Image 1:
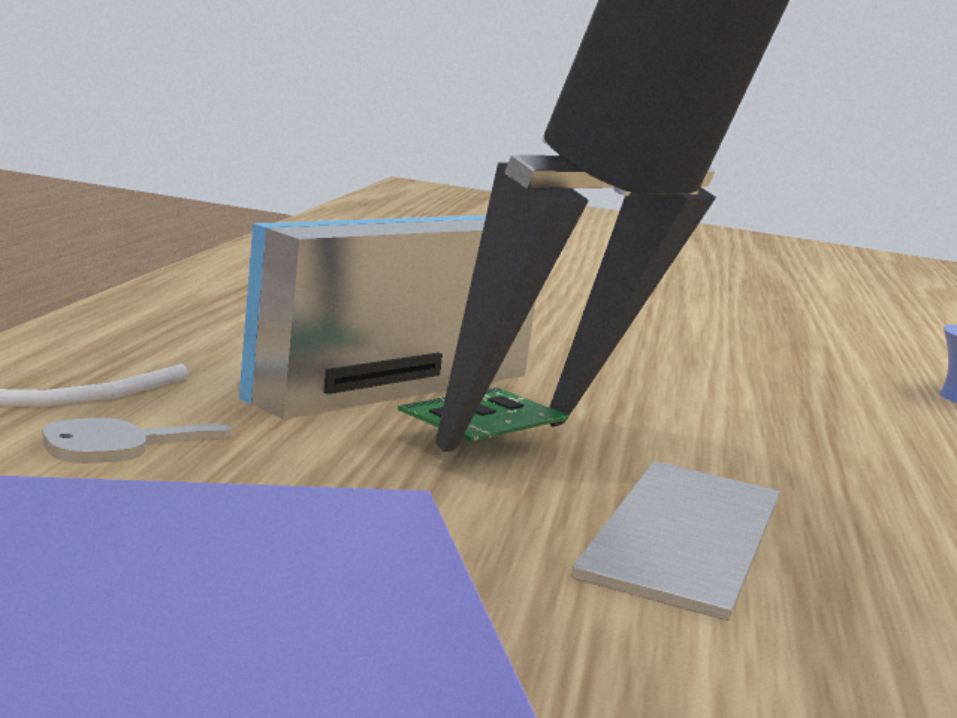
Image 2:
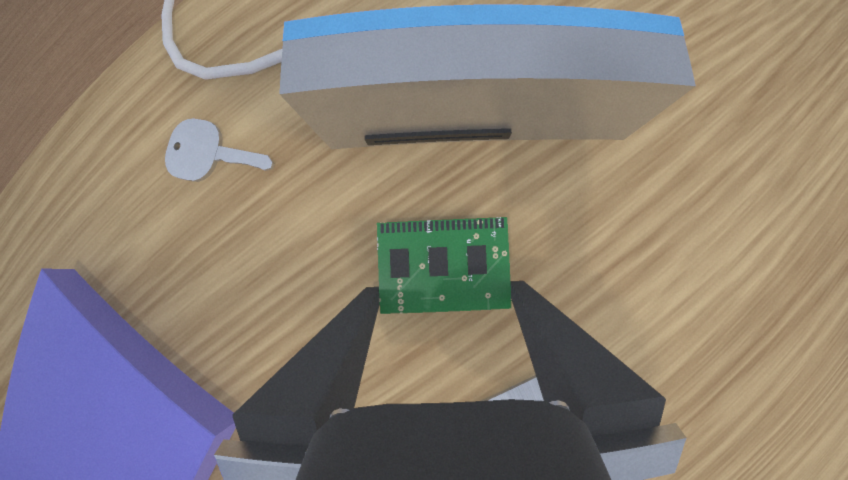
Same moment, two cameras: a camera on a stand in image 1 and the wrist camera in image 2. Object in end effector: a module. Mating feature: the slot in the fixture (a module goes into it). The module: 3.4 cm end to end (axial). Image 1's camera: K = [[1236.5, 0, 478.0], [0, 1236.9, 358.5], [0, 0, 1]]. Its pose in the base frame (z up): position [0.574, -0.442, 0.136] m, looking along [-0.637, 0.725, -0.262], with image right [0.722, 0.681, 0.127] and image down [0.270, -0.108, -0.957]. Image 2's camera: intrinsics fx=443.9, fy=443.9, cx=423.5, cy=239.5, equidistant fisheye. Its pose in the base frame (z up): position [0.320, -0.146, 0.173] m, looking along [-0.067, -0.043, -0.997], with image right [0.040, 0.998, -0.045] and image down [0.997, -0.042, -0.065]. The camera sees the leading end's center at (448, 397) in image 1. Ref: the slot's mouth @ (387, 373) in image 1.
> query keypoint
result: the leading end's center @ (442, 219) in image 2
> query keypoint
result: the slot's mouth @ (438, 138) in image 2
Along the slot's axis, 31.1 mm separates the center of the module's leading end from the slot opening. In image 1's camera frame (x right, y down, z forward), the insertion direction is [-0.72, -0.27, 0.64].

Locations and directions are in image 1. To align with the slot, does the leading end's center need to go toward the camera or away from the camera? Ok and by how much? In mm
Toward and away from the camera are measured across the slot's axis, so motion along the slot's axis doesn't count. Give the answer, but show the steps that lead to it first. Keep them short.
Image 1: leading end at (448, 397), slot at (387, 373)
Image 2: leading end at (442, 219), slot at (438, 138)
Let g be the gap along the axis, d the offset away from image 1's camera, and s the offset downward in image 1
s ≈ -0.2 mm
In image 1 it looks 22.6 mm out along the axis: 0.73 g + 0.69 d = 22.6
In image 2 it looks 0.0 mm across the axis (right is positive): 0.92 d - 0.39 s = 0.0
Solving: g = 31.0 mm, d = -0.1 mm
Answer: away, 0.1 mm
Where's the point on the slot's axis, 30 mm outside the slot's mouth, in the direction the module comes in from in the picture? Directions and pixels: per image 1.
(446, 397)
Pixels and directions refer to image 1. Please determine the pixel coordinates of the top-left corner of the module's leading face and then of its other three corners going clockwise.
(398, 405), (495, 387), (494, 391), (398, 409)
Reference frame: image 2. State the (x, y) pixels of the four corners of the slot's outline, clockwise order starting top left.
(373, 141), (502, 135), (501, 137), (374, 142)
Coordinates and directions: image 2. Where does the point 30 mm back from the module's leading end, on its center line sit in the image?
(445, 302)
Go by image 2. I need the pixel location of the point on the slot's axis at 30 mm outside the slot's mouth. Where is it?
(441, 217)
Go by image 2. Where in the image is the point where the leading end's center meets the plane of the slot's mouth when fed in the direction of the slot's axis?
(438, 138)
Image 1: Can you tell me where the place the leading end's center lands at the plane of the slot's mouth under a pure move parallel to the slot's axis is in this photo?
(387, 372)
